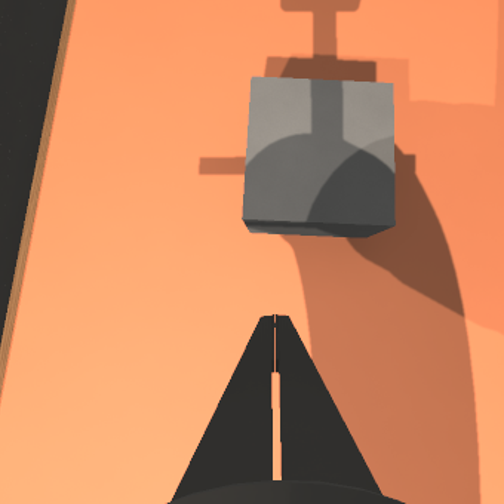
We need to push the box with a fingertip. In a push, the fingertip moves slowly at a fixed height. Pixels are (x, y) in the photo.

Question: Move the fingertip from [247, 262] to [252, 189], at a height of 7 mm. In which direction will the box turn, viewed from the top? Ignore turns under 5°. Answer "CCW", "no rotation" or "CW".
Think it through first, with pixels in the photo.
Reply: In the photo, it goes mostly up.
The center of mass is at [314, 165]. Projected to the push's height, it's at [310, 176].
The push's line passes left of the center of mass.
Pushing up, left of the center of mass, turns it clockwise.
Answer: CW
